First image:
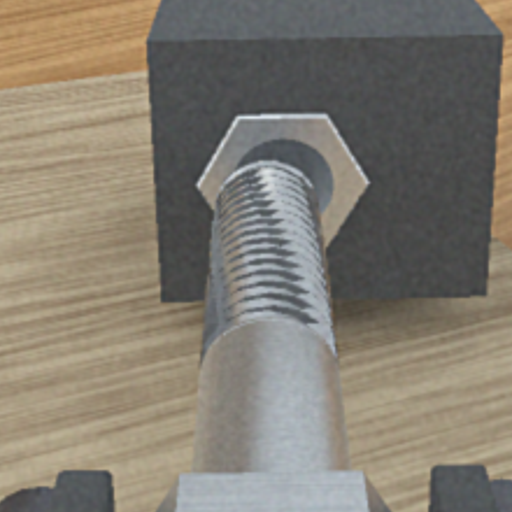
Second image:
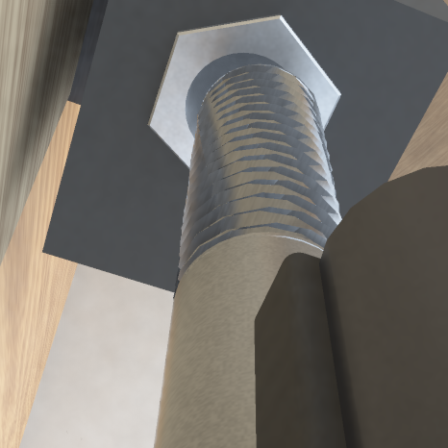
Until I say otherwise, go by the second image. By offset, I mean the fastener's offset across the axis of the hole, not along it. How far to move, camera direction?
2.5 mm away from the camera.

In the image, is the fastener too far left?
No
